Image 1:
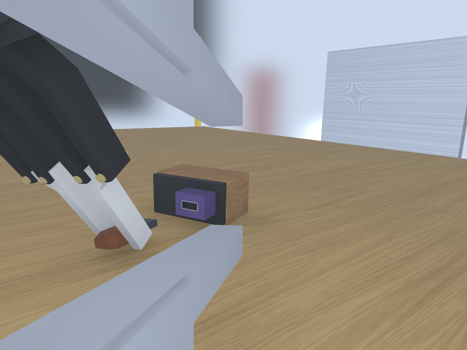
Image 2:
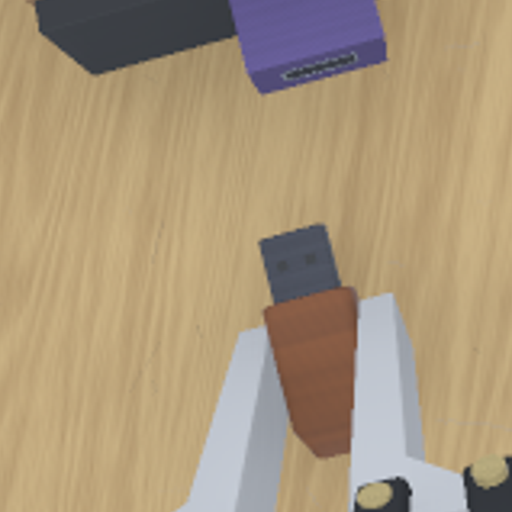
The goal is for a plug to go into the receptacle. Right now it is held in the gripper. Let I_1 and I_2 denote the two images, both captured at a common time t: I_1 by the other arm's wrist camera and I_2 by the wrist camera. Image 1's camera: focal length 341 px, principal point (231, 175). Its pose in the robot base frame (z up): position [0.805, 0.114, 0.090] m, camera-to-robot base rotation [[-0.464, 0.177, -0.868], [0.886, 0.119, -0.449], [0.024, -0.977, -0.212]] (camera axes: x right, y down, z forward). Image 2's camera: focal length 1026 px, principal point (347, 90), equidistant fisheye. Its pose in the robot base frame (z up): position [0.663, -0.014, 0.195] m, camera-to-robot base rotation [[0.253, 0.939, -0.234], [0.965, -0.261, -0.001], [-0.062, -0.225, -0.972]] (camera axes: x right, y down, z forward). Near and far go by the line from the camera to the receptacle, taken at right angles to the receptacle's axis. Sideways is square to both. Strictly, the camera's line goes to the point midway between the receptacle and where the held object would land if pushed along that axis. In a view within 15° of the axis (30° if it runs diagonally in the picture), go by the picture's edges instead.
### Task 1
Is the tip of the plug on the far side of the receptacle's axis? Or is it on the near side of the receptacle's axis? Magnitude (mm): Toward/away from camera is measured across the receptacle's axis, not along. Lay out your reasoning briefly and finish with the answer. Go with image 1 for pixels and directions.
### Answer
Image 1: tip at (150, 221), receptacle at (189, 205)
Image 2: tip at (291, 232), receptacle at (320, 67)
Let g be the gap along the axis, d the offset away from image 1's camera, and s the offset downward in image 1
s ≈ -0.7 mm
In image 1 it looks 27.4 mm out along the axis: 0.62 g + 0.79 d = 27.4
In image 2 it looks 27.3 mm out along the axis: 0.97 g + 0.13 d + 0.23 s = 27.3
Solving: g = 26.4 mm, d = 13.9 mm
=> Far side, 13.9 mm
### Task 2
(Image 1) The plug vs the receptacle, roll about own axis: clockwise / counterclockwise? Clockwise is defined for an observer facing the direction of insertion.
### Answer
Counterclockwise
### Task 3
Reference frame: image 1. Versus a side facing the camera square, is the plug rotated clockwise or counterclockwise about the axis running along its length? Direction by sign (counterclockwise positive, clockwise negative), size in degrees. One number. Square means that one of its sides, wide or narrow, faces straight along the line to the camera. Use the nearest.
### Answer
-20
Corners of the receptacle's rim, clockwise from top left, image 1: (182, 201), (197, 203), (197, 210), (182, 207)
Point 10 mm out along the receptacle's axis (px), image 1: (181, 209)
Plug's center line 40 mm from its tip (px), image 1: (102, 243)
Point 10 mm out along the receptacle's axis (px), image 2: (334, 120)
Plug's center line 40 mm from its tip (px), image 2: (348, 448)
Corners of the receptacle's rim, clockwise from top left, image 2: (284, 73), (353, 54), (355, 61), (287, 79)
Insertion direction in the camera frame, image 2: [-0.25, -0.94, 0.23]
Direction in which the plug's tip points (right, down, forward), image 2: [-0.25, -0.94, 0.23]
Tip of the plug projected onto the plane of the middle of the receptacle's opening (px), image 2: (257, 93)
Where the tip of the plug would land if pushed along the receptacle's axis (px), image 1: (175, 211)
